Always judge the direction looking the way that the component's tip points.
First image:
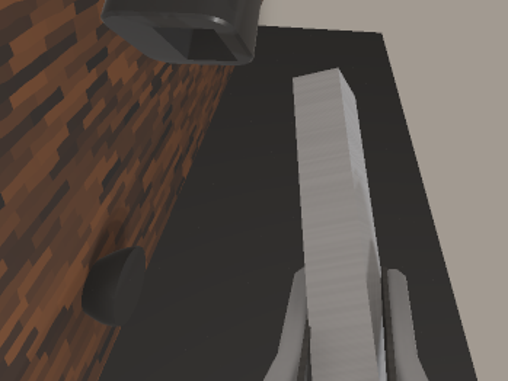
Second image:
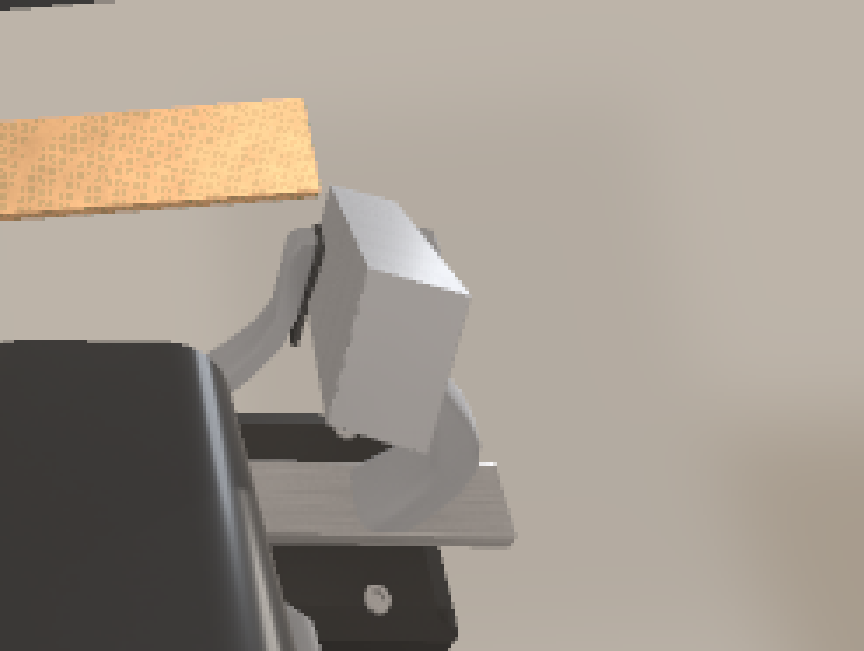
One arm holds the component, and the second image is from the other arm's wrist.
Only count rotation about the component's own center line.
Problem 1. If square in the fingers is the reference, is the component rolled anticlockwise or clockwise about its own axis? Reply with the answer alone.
Anticlockwise

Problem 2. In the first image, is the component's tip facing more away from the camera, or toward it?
Away
